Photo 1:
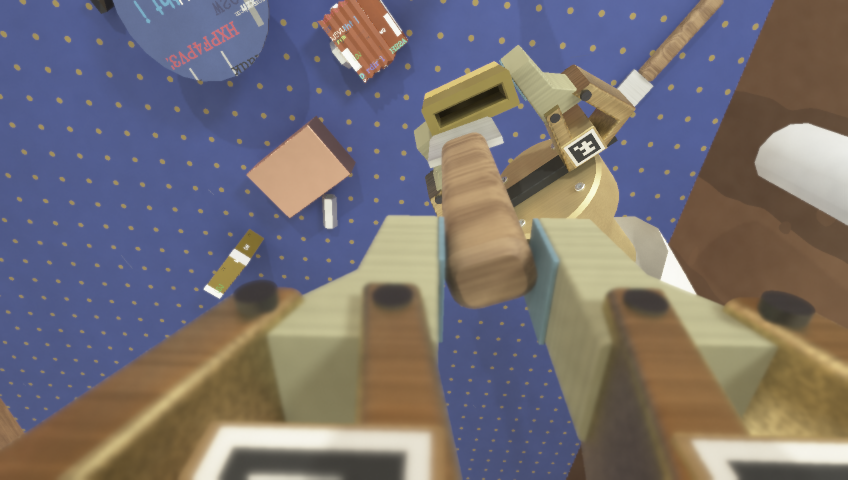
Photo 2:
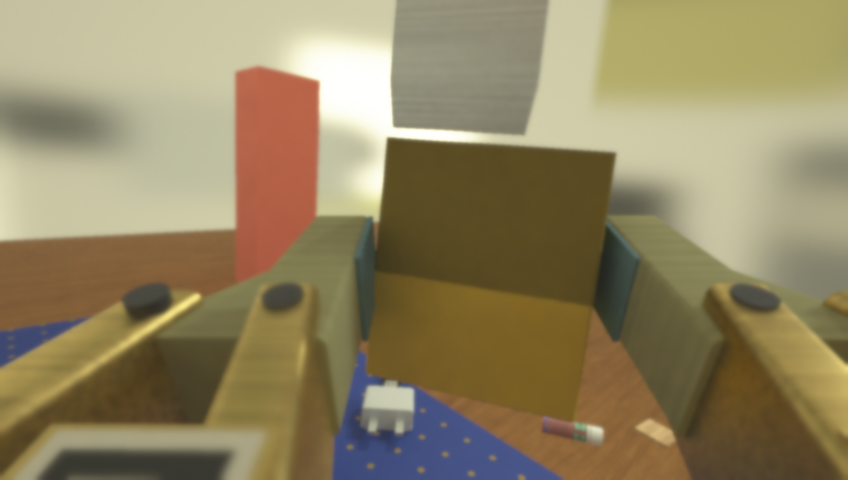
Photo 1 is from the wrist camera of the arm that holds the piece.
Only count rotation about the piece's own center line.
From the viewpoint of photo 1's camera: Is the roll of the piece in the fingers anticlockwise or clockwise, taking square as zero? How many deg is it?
Anticlockwise, 20°

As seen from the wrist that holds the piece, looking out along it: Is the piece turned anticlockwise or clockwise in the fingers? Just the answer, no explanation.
Anticlockwise
